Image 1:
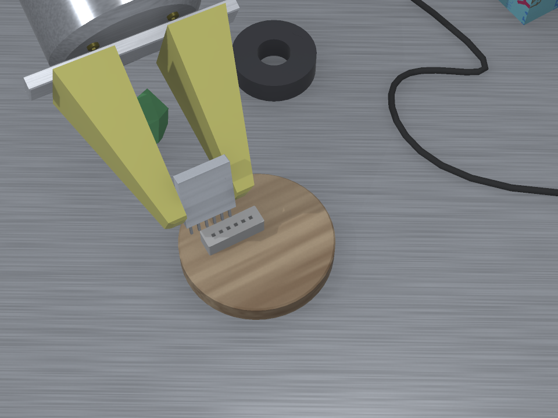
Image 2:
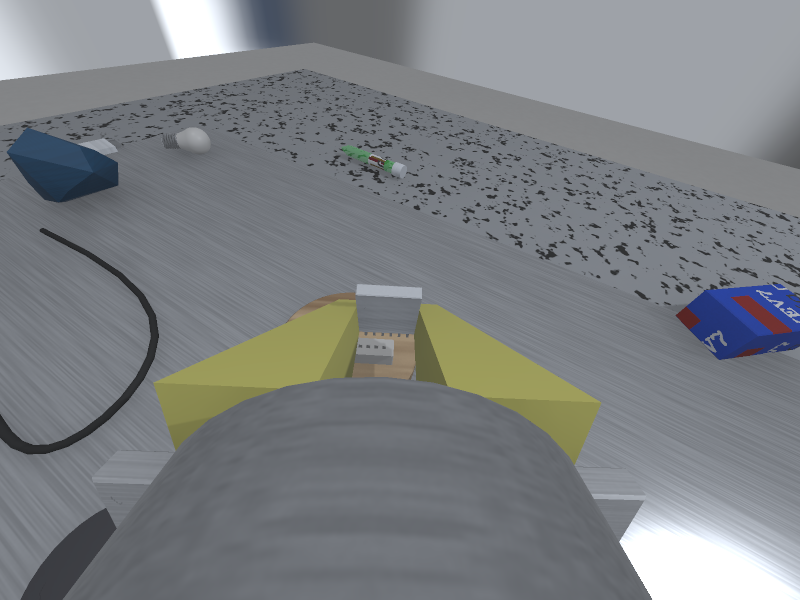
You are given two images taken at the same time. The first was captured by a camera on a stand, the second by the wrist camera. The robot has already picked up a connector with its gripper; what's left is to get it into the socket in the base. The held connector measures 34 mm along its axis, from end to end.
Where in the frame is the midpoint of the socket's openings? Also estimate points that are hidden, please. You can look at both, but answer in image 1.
(232, 226)
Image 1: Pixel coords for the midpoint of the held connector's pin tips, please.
(211, 224)
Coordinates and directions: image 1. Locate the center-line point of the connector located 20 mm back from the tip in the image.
(205, 192)
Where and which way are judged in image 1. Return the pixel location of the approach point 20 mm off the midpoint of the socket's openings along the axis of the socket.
(230, 201)
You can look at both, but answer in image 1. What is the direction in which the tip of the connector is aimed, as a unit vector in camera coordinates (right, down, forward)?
[0.06, 0.65, 0.76]
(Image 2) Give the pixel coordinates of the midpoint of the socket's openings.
(364, 346)
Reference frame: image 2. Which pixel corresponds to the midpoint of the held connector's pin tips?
(386, 335)
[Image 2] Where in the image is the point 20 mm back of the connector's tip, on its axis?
(387, 311)
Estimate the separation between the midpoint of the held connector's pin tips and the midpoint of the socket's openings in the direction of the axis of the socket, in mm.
9.1
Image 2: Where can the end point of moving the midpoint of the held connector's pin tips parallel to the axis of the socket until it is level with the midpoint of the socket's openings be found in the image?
(385, 347)
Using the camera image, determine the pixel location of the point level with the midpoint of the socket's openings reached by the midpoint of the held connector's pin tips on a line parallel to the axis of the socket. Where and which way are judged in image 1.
(212, 235)
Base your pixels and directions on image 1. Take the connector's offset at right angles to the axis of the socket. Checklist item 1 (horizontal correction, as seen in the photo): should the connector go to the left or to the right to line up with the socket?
Right
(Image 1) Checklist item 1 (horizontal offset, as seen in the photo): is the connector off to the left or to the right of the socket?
Left
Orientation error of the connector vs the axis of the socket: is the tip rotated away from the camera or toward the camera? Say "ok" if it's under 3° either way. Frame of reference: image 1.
Toward
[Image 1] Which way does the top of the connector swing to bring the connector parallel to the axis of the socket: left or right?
Right
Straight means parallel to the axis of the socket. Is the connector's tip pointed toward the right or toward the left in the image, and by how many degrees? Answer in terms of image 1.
Toward the right, 2.6°
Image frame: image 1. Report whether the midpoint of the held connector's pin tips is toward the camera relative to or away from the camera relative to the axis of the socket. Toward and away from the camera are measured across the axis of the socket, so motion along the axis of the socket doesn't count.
Toward
